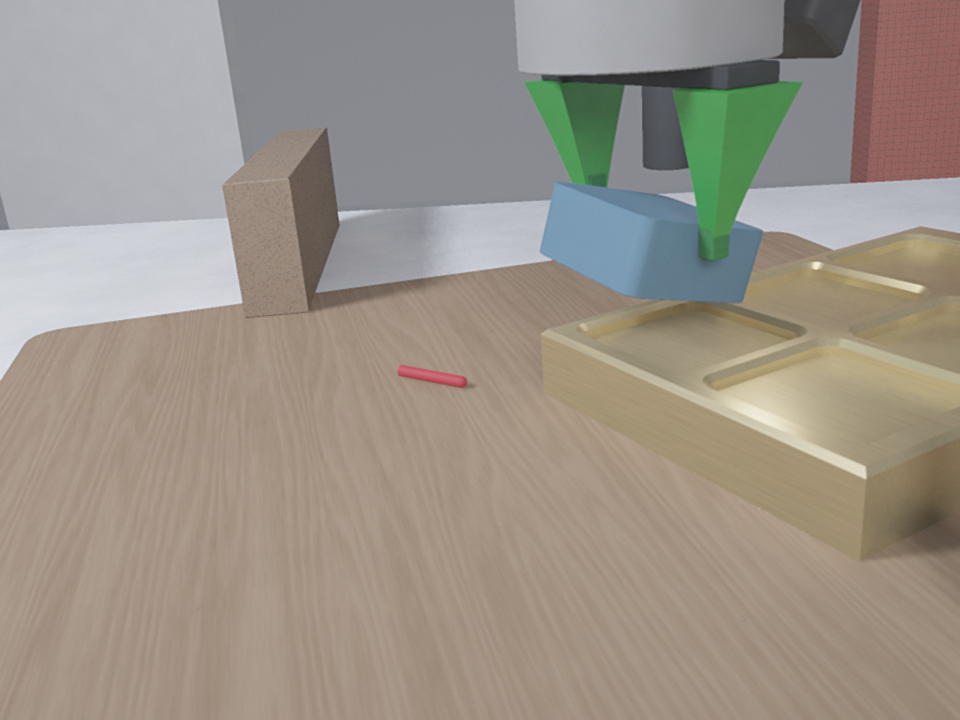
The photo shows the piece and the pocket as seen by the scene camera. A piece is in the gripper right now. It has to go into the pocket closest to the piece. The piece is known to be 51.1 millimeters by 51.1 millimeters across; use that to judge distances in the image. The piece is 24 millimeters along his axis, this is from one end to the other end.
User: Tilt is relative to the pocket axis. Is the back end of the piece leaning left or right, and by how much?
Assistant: Right, 15°

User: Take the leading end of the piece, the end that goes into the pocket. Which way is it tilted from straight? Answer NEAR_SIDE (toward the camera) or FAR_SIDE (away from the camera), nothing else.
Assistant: NEAR_SIDE

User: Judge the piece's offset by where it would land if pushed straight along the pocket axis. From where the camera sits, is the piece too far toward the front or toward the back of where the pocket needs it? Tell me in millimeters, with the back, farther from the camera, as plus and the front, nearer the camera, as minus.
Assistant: +5 mm

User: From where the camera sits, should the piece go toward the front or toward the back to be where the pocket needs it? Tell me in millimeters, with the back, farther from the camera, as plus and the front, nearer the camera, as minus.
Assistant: -5 mm

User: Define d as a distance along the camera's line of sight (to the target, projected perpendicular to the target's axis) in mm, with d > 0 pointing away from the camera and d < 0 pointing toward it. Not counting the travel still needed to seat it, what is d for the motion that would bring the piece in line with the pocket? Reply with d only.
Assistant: -5

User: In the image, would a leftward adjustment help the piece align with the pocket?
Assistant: No

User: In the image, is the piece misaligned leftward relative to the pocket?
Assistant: Yes

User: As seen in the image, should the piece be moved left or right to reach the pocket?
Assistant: Right
